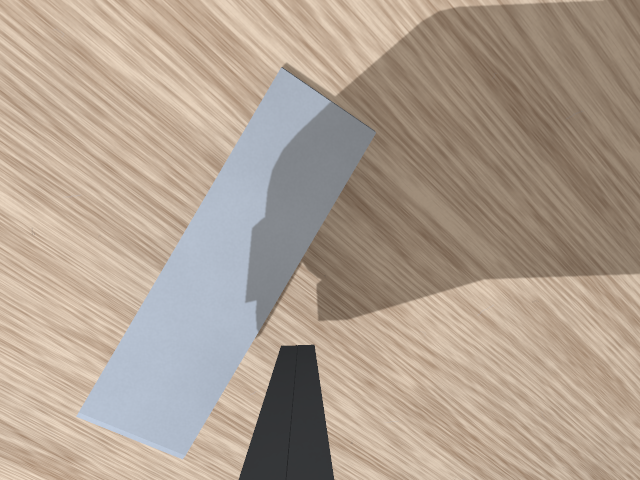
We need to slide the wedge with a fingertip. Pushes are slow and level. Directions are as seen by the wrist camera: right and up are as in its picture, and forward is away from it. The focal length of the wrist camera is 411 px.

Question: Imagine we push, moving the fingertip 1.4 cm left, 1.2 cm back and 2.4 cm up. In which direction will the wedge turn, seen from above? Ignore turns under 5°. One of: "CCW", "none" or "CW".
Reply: CCW

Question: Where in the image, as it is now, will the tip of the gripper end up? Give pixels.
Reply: (251, 290)

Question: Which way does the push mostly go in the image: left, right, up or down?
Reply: up
